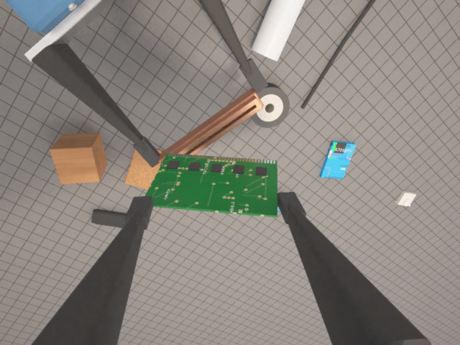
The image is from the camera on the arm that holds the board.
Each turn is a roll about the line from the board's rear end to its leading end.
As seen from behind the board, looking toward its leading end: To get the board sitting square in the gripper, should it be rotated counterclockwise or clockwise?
clockwise
